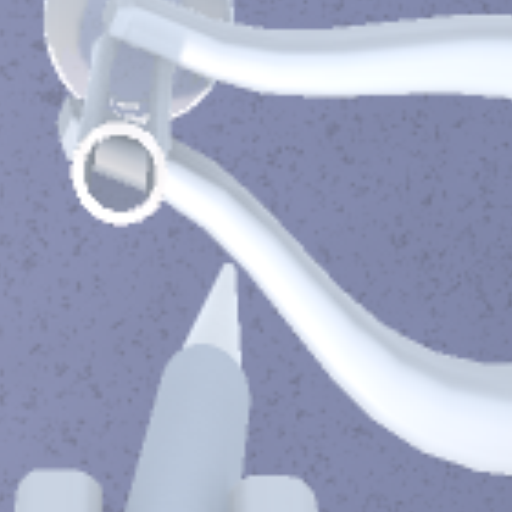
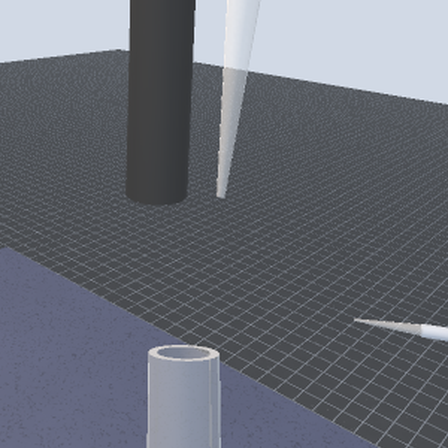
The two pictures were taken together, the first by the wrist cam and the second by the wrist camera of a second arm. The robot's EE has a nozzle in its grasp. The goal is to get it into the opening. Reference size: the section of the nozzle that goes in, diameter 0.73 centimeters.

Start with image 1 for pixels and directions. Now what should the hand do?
Tilt the nozzle's rear end 4 degrees right and 10 degrees away from the camera, pivoting on its leading end. Move the nozzle 15 mm left and 1 mm away from the camera. Then slide it straight in.
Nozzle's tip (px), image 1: (229, 269)
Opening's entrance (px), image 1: (119, 173)
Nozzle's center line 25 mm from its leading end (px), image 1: (217, 330)
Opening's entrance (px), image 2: (183, 352)
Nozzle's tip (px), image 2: (220, 196)
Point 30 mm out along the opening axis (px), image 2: (183, 192)
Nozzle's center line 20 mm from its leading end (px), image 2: (232, 92)
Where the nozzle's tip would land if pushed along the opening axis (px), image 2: (223, 370)
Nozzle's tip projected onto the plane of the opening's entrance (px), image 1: (225, 171)
